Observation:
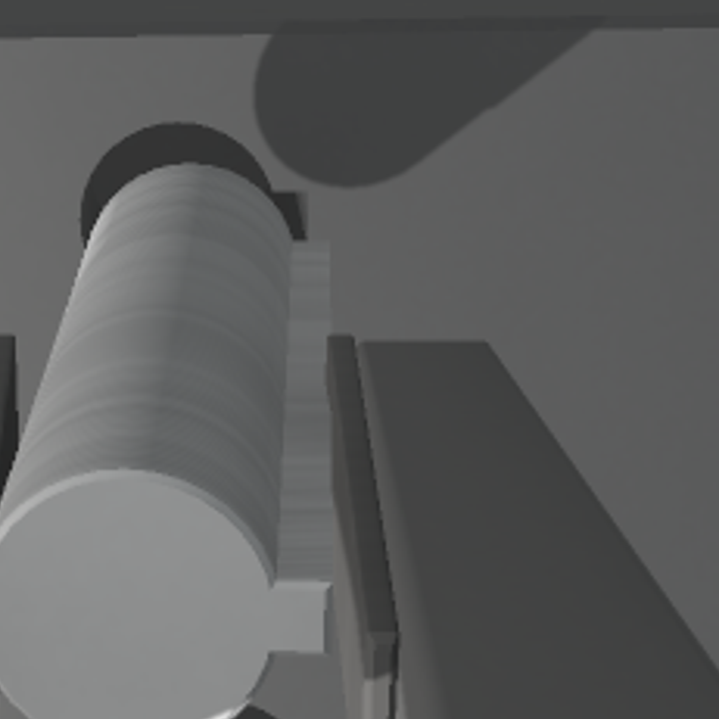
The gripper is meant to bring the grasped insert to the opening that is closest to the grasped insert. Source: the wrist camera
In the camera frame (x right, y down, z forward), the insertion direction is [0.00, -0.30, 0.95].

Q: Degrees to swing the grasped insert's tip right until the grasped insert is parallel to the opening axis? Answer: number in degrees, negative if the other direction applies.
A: -3
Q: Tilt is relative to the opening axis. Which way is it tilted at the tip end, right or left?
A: right
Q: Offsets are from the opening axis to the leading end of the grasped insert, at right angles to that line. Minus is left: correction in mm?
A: -0.7 mm
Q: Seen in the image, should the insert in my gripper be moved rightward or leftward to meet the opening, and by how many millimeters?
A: Leftward, 0.7 mm
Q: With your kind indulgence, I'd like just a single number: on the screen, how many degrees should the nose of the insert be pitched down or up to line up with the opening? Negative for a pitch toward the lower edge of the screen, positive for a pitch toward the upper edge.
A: -2°
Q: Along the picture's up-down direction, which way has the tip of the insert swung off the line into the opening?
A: Upward
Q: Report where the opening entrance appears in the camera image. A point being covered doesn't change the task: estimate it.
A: x=178, y=219
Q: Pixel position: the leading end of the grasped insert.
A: x=191, y=264
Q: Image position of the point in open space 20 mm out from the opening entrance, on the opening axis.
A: x=179, y=295
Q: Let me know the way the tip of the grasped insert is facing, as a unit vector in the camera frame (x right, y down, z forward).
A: [0.06, -0.34, 0.94]
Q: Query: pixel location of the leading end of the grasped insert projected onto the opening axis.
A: x=178, y=263
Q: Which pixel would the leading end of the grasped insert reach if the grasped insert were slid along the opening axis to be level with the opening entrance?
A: x=190, y=220
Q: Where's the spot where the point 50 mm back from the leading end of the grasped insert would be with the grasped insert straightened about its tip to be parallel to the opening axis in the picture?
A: x=201, y=552
